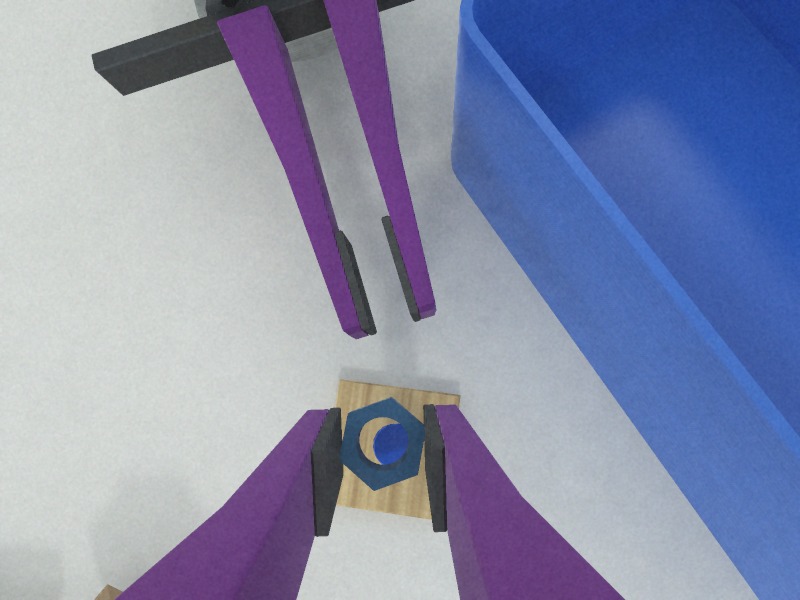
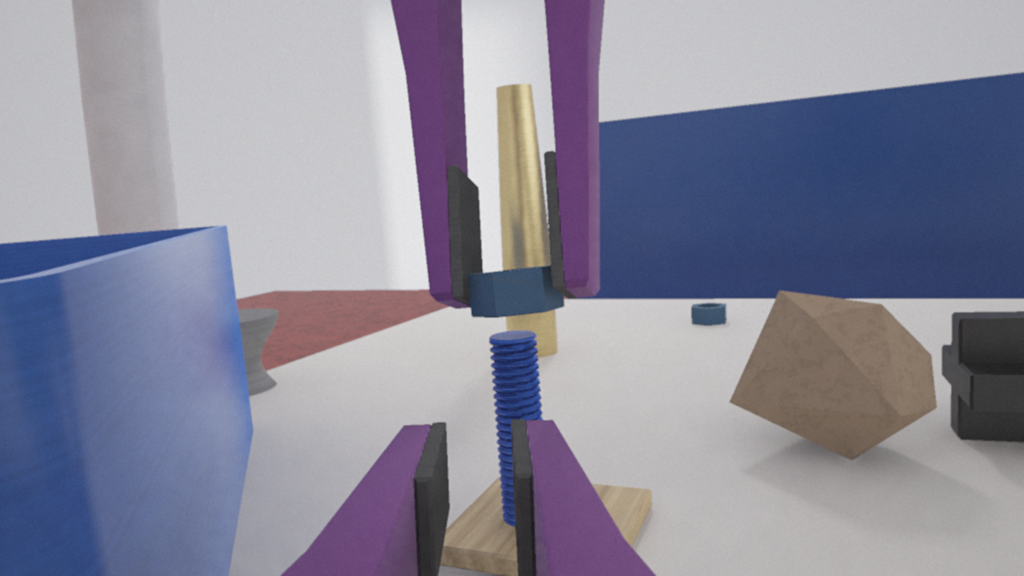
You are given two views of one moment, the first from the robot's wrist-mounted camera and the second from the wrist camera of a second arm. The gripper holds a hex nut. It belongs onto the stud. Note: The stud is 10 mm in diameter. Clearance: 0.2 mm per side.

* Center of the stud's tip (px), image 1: [394, 446]
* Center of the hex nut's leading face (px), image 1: [383, 439]
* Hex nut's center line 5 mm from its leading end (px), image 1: [383, 442]
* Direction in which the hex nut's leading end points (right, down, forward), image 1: [0.00, 0.13, 0.99]
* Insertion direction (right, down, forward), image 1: [0.06, 0.22, 0.97]
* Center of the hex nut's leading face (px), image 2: [518, 312]
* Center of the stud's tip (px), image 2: [512, 335]
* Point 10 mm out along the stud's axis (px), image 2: [508, 285]
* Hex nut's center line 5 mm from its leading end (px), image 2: [515, 287]
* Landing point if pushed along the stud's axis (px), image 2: [520, 336]
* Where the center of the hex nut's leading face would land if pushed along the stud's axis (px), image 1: [385, 439]

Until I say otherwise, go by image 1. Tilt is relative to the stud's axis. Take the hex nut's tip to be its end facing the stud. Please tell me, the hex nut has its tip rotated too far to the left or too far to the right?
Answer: Too far to the left.

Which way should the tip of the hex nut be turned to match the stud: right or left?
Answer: Right

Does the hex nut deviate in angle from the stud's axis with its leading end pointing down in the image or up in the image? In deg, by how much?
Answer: Up, 5°

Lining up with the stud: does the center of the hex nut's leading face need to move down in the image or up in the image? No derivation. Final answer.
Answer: Down

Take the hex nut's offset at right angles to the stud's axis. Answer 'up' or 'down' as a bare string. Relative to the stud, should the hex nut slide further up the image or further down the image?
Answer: down

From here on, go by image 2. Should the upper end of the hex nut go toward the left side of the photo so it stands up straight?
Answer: No

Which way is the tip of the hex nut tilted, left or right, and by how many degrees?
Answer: Right, 2 degrees
